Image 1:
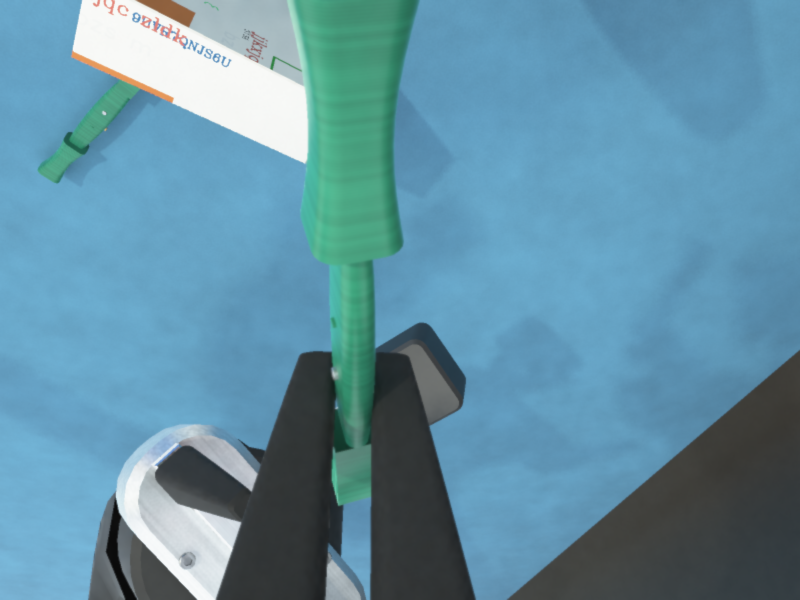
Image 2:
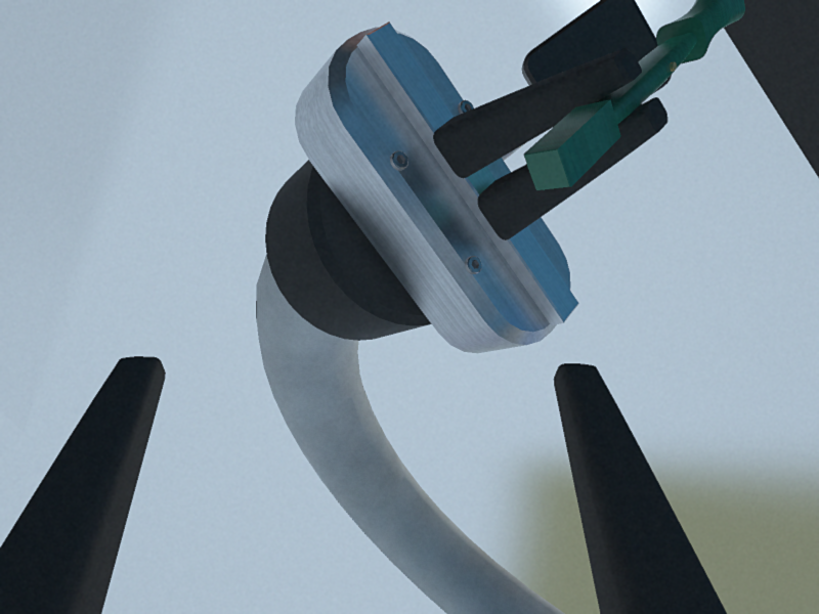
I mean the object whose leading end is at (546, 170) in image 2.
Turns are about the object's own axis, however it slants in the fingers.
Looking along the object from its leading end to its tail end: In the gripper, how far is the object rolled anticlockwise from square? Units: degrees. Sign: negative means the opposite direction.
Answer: -15.9

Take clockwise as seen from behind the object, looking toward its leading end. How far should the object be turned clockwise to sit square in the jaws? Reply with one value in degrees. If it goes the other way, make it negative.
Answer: 15.9

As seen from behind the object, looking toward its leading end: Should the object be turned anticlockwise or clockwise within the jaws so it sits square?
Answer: clockwise

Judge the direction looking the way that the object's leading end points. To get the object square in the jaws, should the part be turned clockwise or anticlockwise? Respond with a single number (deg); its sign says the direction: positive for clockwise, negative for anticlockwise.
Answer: 15.9

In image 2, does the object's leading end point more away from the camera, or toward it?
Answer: toward
